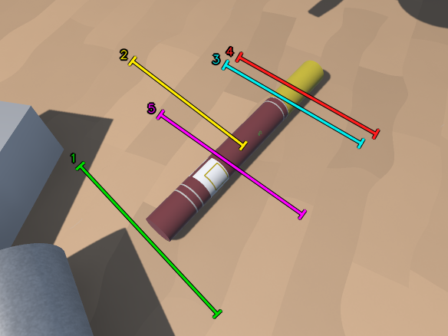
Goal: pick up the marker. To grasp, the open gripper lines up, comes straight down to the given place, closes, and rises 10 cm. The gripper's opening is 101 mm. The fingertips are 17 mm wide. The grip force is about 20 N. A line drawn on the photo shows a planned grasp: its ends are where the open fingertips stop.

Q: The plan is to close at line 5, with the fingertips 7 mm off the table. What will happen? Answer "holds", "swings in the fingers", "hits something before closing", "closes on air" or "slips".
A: holds
